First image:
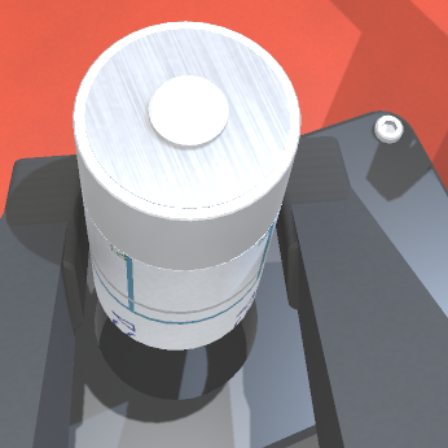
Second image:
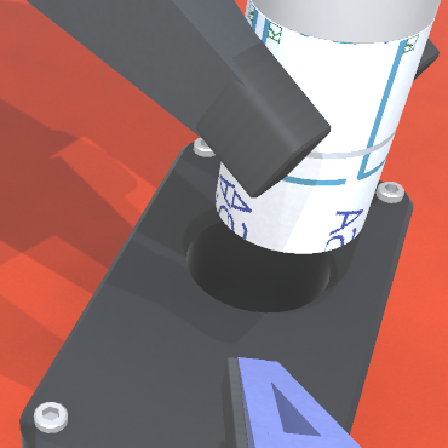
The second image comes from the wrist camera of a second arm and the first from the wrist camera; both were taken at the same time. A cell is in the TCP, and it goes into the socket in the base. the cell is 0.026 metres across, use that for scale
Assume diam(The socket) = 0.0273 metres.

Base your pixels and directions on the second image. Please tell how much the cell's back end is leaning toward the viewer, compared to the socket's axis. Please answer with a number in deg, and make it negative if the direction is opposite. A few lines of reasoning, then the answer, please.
If it were straight, the cell would be seen about 55° from end-on
It's seen about 56° from end-on
Its back end leans 56 - 55 = 1° away from the viewer, so its lower end points toward the viewer
Answer: -1
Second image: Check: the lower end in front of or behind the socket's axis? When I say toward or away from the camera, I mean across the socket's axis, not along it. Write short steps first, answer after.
The second image: lower end at (289, 207), socket at (258, 262)
The first image: lower end at (177, 268), socket at (177, 317)
Let g be the gap along the axis, d the offset away from the second image's camera, and s the offset to the right in the second image
s ≈ 3.1 mm
In the second image it looks 10.1 mm out along the axis: 0.78 g + 0.63 d - 0.01 s = 10.1
In the first image it looks -0.8 mm across the axis (right is positive): -0.83 d - 0.56 s = -0.8
Solving: g = 13.9 mm, d = -1.1 mm
Answer: In front
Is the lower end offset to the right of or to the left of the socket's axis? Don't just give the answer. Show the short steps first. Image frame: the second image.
Lower end at (289, 207), socket at (258, 262)
Gap along the axis ≈ 13.9 mm
Pushed straight in, it lands at (273, 269)
Its miss has a component of 16.6 px to the right
Scale that way ≈ 5.32 px/mm
Offset = 16.6 / 5.32 = 3.1 mm
Answer: Right
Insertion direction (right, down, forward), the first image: [-0.12, 0.51, 0.85]
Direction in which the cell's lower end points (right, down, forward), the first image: [-0.11, 0.50, 0.86]
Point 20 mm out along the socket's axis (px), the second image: (279, 170)
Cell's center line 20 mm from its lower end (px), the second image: (316, 97)
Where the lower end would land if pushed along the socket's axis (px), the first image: (174, 298)
